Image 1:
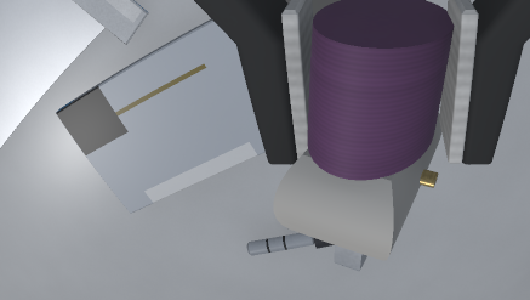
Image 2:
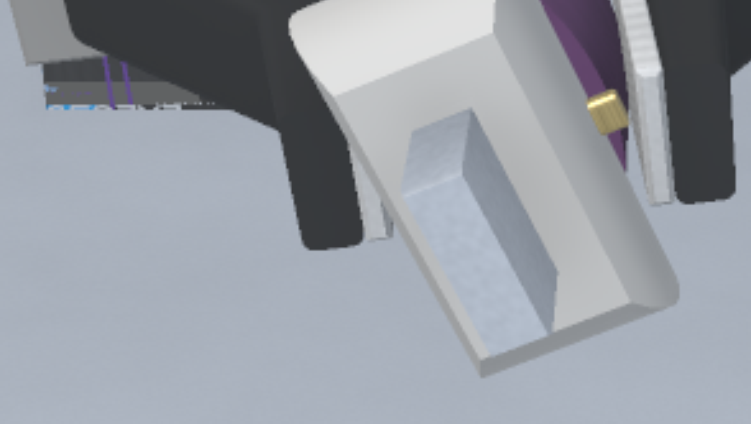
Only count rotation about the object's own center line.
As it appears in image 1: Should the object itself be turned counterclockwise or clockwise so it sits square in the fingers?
counterclockwise
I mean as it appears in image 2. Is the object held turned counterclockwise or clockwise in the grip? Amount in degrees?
counterclockwise, 18°
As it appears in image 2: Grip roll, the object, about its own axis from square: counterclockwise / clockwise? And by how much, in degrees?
counterclockwise, 18°
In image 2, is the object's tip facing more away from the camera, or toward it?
toward
